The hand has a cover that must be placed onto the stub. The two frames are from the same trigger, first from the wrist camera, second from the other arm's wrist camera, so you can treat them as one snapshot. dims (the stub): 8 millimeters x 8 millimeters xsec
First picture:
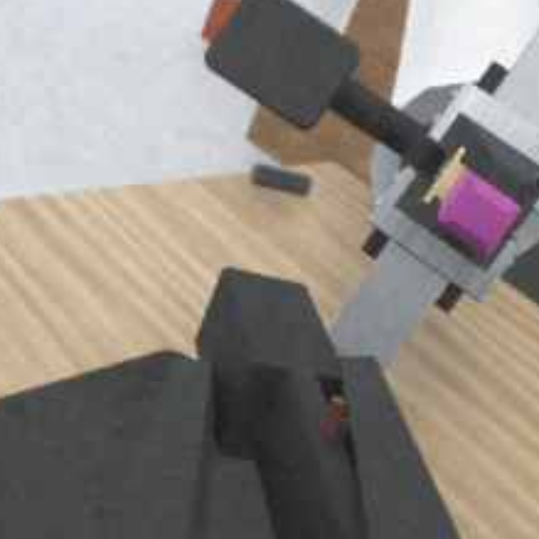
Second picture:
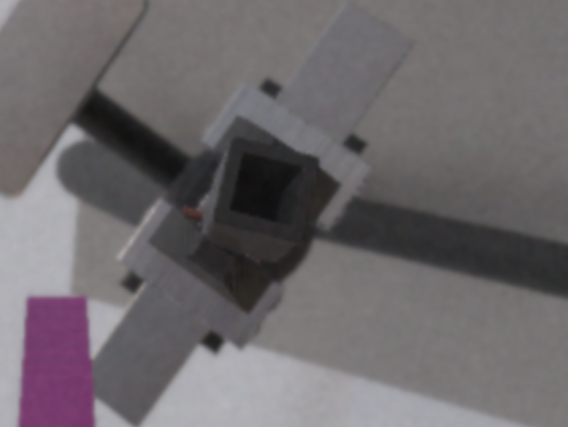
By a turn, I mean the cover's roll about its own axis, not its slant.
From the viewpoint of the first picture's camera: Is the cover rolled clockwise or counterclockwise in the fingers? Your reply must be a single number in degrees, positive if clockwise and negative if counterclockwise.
22
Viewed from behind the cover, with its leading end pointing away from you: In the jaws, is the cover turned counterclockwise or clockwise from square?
Clockwise
